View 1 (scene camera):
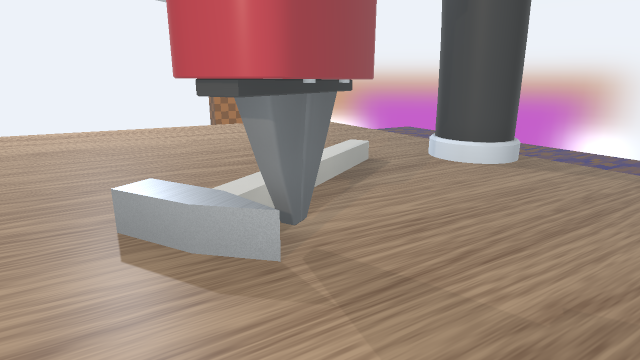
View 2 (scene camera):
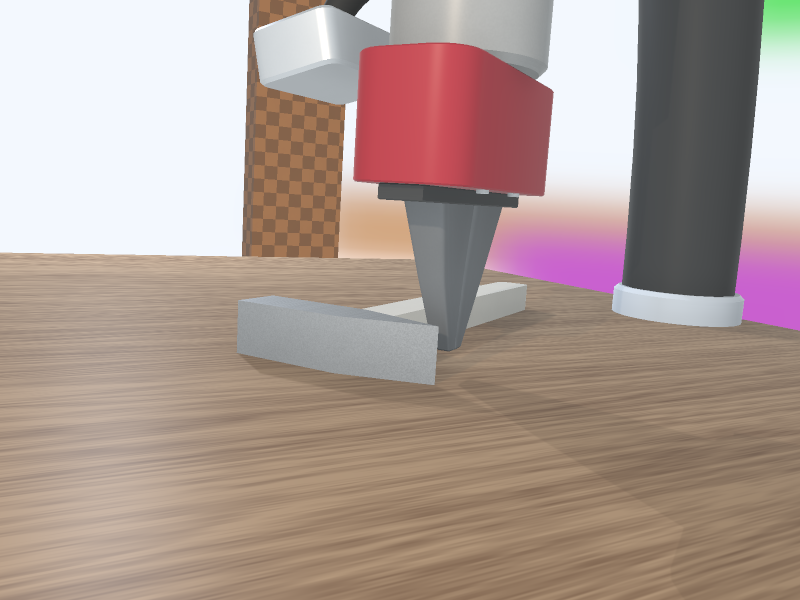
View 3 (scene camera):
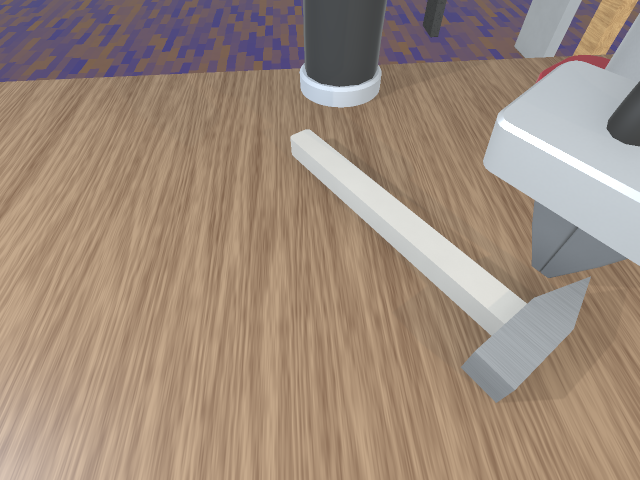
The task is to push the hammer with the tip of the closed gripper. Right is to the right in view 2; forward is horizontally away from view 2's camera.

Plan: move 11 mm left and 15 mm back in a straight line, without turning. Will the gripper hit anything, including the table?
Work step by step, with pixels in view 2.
Path of the gripper's tip: (446, 348) to (421, 355)
Height above the table: 11 mm to 11 mm
After 7 mm, a finger hits the hammer at (418, 322).
Answer: Yes.
